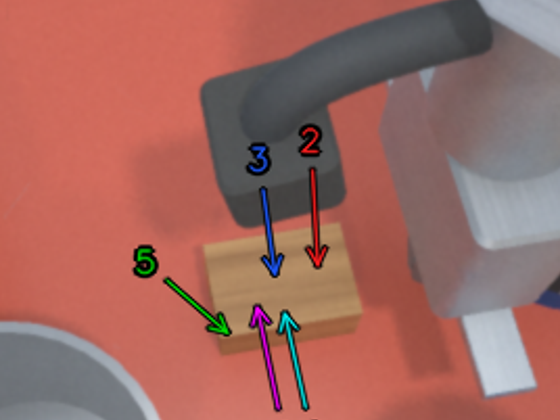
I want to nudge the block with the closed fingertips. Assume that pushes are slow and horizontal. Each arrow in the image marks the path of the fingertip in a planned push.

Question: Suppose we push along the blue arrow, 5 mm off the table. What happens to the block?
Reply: It slides along with almost no turn.
